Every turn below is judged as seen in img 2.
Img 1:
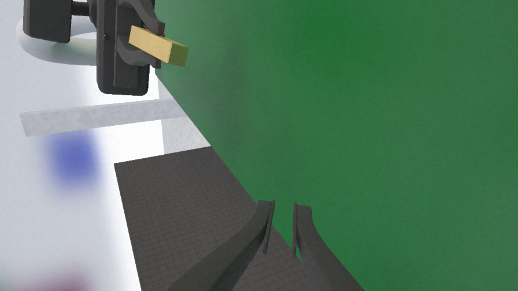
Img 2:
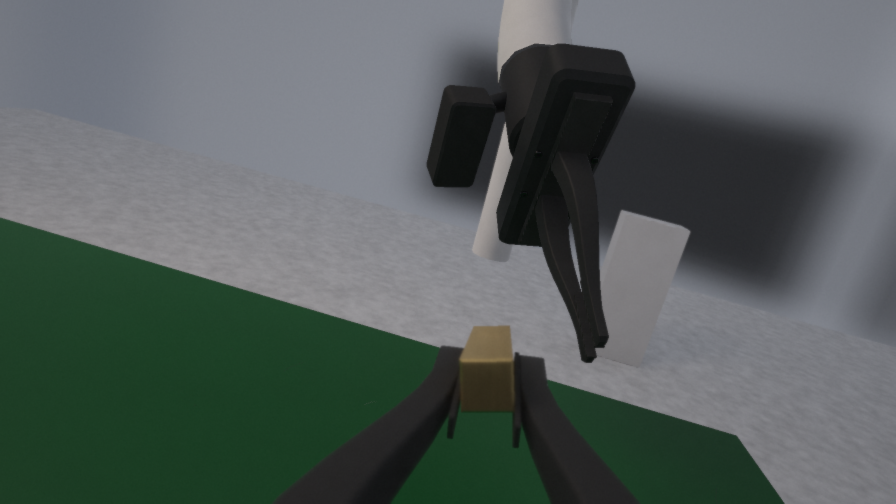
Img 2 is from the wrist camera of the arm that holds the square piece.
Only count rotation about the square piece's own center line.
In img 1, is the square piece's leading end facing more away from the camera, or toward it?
toward
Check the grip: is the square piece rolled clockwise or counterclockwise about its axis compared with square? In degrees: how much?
counterclockwise, 8°
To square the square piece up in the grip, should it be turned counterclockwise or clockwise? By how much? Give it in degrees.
clockwise, 8°
